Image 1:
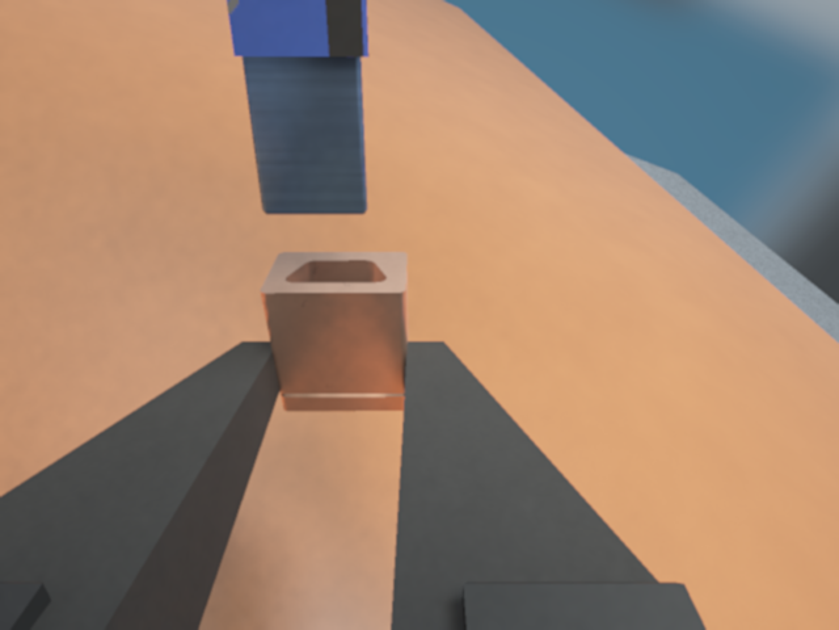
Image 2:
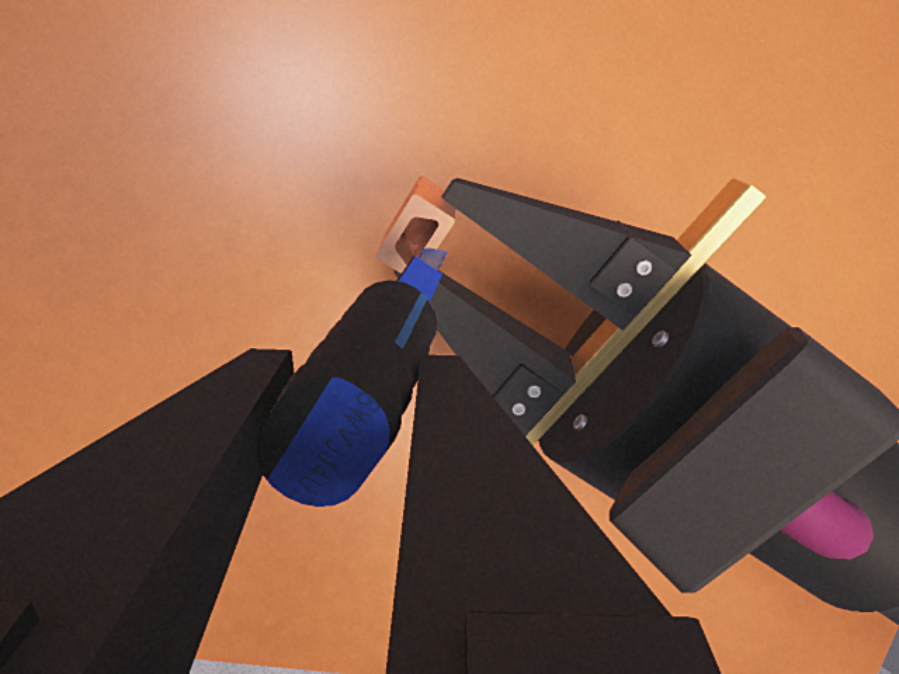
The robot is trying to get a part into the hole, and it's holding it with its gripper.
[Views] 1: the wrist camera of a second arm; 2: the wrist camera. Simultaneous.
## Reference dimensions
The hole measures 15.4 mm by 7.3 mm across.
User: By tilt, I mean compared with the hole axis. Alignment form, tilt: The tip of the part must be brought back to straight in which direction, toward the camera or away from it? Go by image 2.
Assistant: The tip must be brought back 2.5° toward the camera.
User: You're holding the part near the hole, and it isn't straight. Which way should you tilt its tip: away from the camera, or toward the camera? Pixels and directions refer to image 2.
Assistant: toward
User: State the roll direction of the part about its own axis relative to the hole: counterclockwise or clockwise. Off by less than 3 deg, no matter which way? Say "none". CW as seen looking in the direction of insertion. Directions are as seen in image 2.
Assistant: none
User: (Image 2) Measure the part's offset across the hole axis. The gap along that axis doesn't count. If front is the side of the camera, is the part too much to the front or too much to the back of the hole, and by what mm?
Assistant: Too much to the back, 3 mm.
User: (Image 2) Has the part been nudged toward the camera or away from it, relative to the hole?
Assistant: Away from it
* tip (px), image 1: (318, 209)
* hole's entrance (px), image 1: (338, 271)
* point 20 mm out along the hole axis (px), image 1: (325, 139)
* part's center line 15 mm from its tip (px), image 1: (307, 88)
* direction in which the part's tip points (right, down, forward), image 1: [0.00, 0.90, 0.44]
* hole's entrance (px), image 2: (414, 239)
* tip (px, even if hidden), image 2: (425, 267)
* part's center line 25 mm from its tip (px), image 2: (405, 300)
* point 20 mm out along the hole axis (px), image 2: (407, 264)
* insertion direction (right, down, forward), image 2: [0.02, -0.46, 0.89]
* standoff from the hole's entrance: 0.012 m
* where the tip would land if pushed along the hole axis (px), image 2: (428, 251)
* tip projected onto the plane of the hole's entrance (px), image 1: (327, 287)
